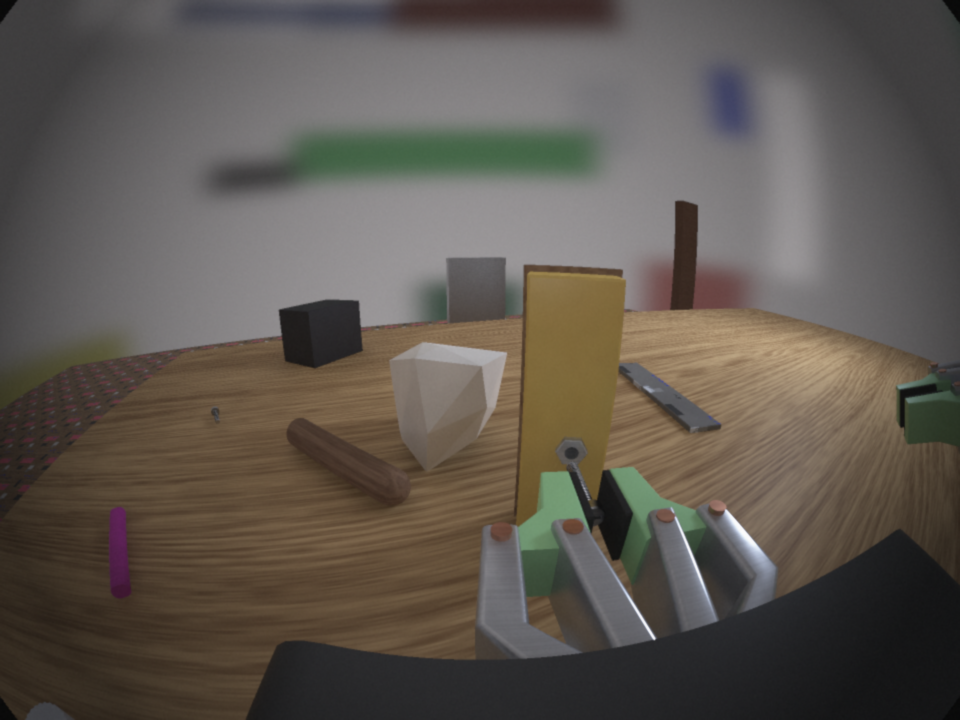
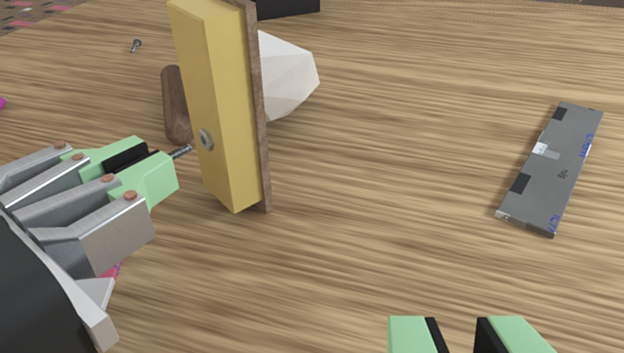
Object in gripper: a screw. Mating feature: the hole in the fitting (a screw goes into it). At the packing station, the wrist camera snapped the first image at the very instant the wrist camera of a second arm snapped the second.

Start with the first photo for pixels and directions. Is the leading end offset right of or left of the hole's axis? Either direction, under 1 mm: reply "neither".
neither
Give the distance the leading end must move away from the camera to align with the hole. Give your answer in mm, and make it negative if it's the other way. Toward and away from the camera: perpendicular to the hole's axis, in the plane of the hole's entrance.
-0.4
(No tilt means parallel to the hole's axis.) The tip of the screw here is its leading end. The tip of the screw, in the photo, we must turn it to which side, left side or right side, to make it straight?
right
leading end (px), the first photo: (571, 466)
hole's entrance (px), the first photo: (571, 453)
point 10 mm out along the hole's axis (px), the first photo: (572, 469)
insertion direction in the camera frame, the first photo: [0.19, -0.29, 0.94]
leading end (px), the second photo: (189, 147)
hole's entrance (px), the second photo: (203, 140)
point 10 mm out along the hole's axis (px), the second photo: (184, 148)
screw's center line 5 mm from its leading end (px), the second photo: (180, 151)
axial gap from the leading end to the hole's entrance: 7.6 mm
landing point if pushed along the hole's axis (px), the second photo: (203, 141)
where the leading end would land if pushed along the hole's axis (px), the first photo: (570, 454)
